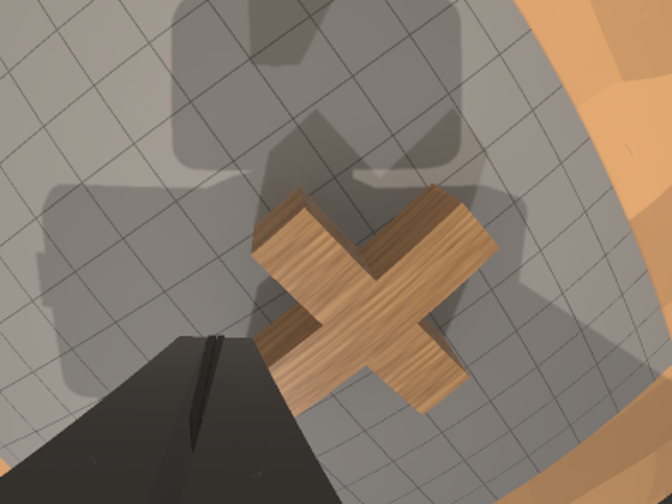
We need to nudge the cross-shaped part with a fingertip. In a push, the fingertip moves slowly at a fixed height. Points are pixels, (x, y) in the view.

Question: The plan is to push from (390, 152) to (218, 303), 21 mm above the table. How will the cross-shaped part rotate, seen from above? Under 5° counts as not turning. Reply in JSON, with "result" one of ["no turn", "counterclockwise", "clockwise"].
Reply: {"result": "counterclockwise"}
